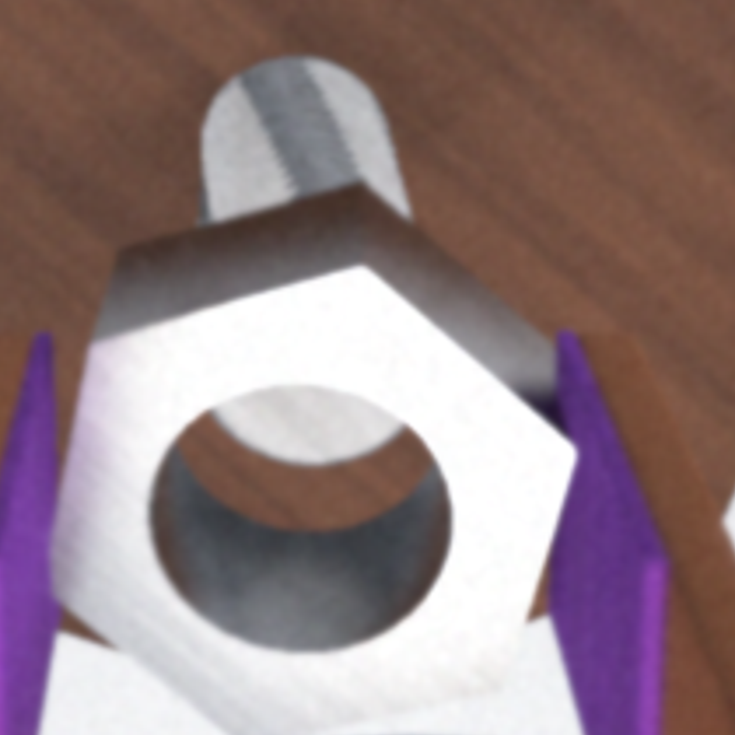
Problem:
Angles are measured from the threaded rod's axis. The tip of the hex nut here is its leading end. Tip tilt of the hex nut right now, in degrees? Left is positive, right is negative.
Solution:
-3°

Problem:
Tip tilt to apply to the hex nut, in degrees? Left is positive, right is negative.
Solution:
+3°

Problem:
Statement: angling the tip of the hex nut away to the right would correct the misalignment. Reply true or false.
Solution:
false

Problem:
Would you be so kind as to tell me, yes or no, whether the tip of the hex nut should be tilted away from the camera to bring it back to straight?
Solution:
Yes

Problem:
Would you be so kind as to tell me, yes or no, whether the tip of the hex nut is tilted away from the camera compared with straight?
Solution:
No

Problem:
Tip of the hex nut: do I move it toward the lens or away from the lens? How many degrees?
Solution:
Away from the lens, 3°

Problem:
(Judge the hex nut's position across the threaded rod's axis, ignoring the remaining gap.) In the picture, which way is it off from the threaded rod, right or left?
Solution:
left
